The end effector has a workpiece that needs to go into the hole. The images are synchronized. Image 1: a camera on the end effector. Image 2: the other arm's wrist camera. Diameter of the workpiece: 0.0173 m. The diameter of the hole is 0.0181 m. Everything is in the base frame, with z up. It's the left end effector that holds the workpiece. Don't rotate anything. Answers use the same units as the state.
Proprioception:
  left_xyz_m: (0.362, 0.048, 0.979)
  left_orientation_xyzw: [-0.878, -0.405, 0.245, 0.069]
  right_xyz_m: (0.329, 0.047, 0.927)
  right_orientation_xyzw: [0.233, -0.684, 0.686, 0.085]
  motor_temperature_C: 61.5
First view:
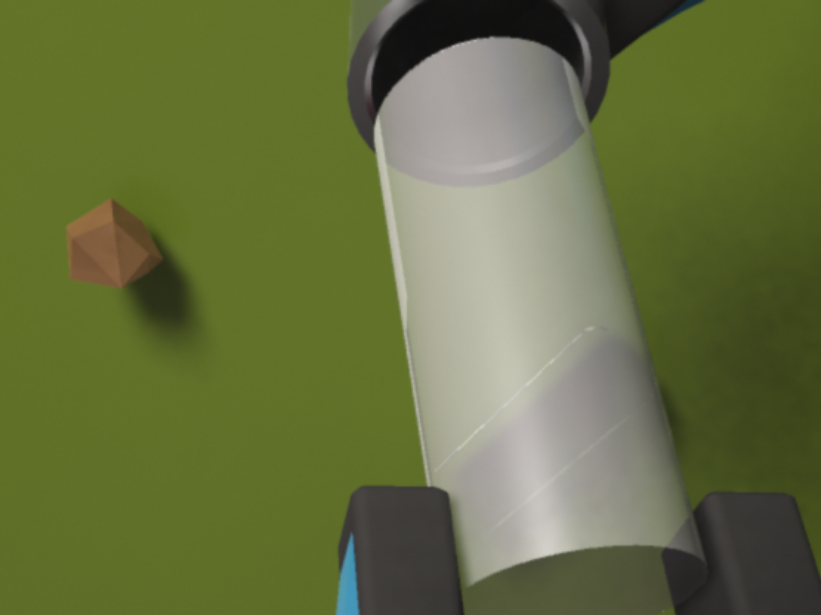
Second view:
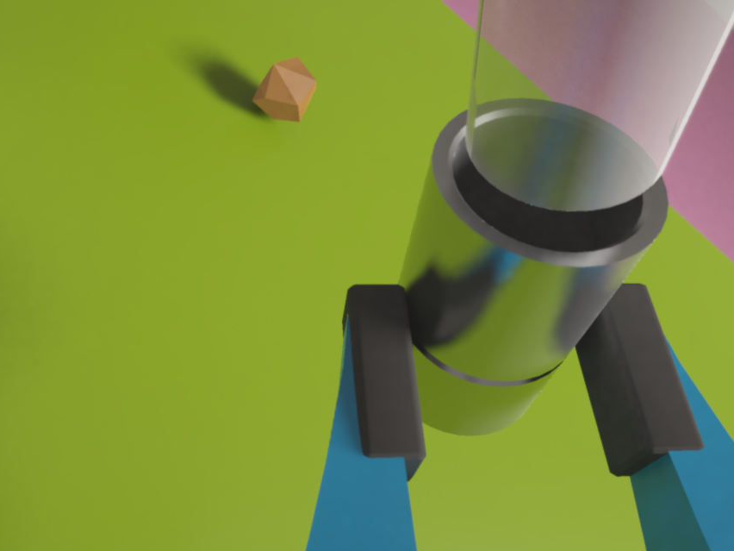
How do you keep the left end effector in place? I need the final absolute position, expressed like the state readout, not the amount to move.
(0.362, 0.048, 0.979)
